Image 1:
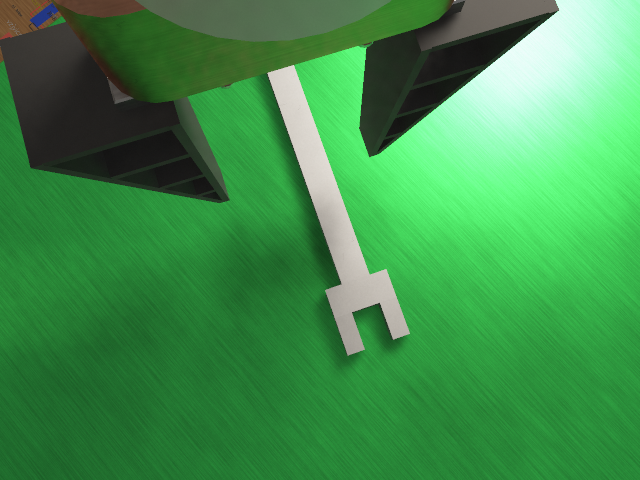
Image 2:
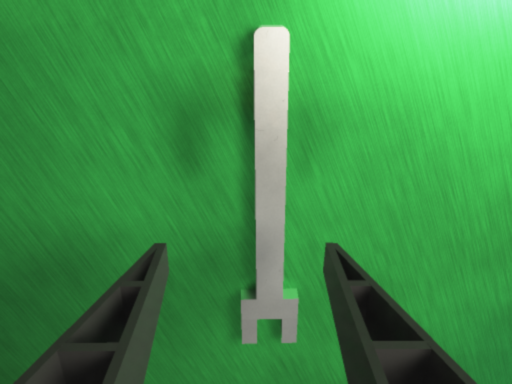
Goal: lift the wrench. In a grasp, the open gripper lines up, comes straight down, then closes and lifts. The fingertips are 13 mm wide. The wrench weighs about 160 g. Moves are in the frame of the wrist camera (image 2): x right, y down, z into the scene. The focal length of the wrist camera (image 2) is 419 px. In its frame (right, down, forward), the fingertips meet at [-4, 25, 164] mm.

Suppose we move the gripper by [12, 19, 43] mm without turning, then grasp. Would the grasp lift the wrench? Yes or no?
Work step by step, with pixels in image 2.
Open fingertips: [209, 282] and [333, 282]
Their height above the table: 12 mm
Way in: clear.
Between the pads: nothing. They close 4 mm short of it.
Answer: No

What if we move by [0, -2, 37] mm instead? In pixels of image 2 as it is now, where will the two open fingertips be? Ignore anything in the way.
[184, 240] and [311, 240]

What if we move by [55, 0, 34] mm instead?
[300, 246] and [429, 245]
